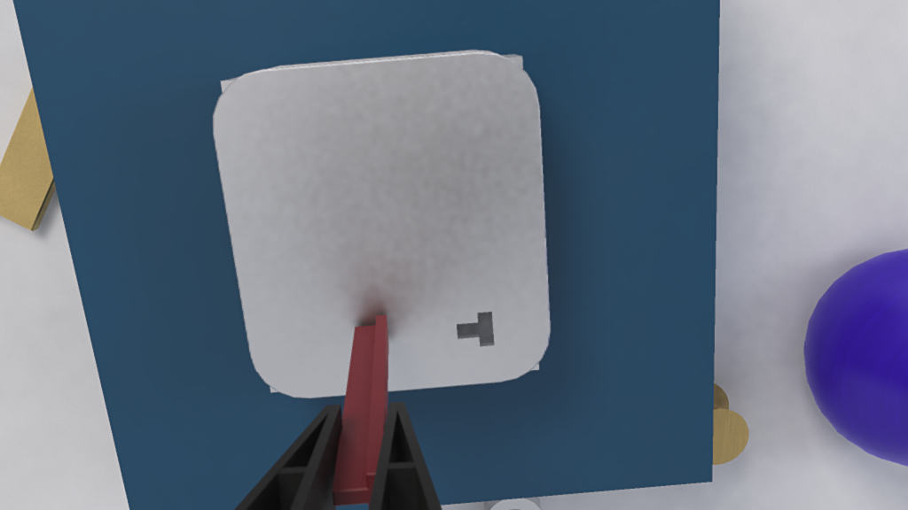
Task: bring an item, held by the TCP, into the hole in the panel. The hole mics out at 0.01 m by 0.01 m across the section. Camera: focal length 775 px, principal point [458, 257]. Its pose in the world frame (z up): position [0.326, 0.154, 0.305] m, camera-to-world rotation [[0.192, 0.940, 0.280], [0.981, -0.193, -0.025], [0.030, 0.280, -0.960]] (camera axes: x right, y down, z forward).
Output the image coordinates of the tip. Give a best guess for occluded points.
[371, 330]

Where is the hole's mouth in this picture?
[475, 330]

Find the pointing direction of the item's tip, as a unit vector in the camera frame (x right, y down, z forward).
[-0.08, -0.27, 0.96]

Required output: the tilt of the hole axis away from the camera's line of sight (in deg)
22 degrees

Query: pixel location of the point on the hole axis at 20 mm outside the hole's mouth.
[479, 359]

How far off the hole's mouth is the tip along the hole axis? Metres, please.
0.0013 m

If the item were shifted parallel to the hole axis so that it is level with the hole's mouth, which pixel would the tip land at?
[371, 328]

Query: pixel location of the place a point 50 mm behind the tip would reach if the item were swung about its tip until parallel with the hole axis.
[353, 419]

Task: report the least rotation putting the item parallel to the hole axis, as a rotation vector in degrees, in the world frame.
[3, 0, 0]

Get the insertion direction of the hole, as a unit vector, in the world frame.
[0.00, 0.00, -1.00]

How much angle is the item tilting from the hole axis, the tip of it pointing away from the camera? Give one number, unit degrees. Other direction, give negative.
+1

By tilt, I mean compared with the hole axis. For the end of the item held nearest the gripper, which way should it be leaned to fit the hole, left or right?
left

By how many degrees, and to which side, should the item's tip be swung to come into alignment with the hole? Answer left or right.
3 degrees, right

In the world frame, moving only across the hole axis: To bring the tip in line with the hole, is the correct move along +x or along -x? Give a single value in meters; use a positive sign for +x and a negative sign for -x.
+0.0061

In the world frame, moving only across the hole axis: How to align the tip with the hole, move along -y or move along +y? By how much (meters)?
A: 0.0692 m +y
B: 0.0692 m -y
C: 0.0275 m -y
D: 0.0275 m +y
D
